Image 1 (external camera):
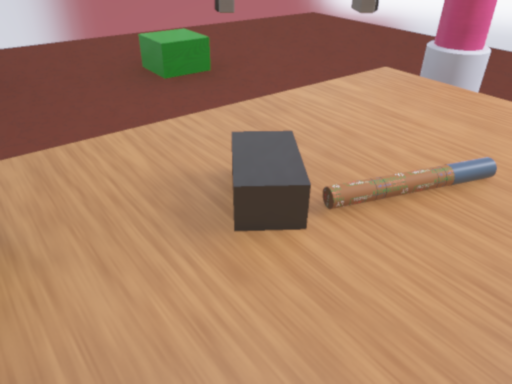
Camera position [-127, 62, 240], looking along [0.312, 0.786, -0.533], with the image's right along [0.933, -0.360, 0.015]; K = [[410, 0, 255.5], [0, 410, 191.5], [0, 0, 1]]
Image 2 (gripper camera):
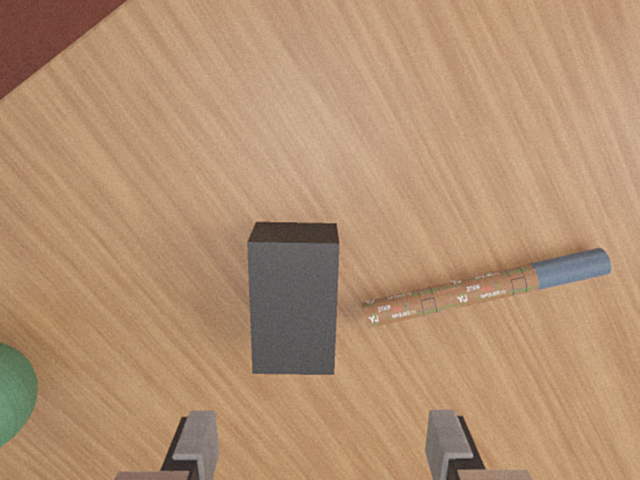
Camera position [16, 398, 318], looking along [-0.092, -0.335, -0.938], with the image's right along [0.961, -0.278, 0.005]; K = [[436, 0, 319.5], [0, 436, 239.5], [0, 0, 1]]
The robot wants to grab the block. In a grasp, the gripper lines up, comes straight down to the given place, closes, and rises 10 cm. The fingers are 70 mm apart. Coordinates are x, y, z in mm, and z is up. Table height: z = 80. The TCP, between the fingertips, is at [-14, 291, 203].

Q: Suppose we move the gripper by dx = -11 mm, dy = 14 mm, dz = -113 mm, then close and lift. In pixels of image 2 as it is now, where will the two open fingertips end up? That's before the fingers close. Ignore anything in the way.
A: [233, 266] and [356, 266]

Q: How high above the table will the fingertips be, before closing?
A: 10 mm

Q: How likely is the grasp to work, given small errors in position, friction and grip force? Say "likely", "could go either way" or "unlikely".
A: likely

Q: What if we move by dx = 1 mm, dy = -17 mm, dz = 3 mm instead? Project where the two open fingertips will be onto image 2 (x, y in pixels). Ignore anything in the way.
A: [236, 475] and [441, 474]

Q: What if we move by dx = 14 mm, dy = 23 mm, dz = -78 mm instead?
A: [262, 267] and [407, 267]

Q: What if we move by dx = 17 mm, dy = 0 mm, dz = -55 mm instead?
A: [279, 331] and [434, 330]
